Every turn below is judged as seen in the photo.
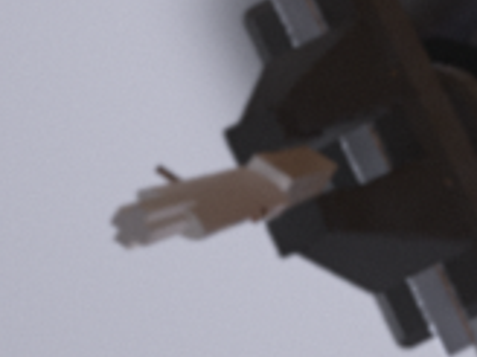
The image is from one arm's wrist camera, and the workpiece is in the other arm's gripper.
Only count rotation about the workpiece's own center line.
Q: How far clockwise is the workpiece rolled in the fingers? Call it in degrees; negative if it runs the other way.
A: -31
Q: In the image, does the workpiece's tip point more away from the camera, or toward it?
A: Toward
